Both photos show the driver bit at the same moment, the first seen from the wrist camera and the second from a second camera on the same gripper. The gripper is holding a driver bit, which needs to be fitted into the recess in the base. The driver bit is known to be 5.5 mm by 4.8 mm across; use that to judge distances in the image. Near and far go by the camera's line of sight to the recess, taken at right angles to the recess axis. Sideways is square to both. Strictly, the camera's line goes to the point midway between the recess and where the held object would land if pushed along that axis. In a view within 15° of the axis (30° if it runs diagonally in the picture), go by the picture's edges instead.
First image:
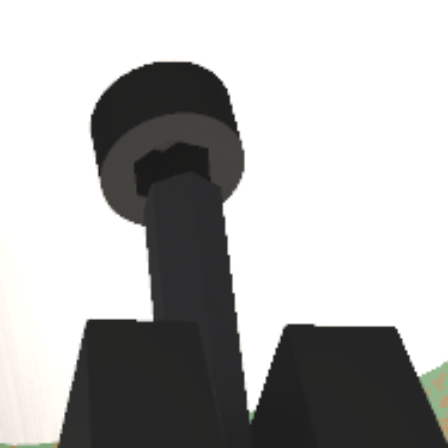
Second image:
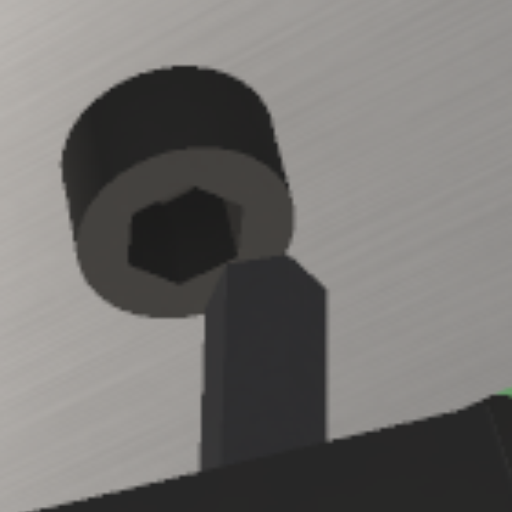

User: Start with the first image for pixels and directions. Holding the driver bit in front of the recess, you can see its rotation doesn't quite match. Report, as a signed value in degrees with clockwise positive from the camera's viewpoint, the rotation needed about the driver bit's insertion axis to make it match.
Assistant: -15.8 degrees
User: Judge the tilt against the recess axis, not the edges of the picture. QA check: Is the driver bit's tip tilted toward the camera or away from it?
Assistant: The tip is tilted 7.9° toward the camera.
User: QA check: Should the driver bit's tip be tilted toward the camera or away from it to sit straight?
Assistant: The tip should be tilted 7.9° away from the camera.
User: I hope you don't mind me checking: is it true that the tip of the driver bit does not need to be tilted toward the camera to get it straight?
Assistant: Yes
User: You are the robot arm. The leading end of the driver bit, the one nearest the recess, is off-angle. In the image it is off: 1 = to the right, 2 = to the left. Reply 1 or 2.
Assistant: 1
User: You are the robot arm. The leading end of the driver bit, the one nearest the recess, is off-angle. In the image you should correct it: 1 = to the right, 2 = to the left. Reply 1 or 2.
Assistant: 2
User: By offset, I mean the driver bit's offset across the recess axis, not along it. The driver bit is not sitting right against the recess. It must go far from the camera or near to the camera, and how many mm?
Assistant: Far from the camera, by 3.1 mm.
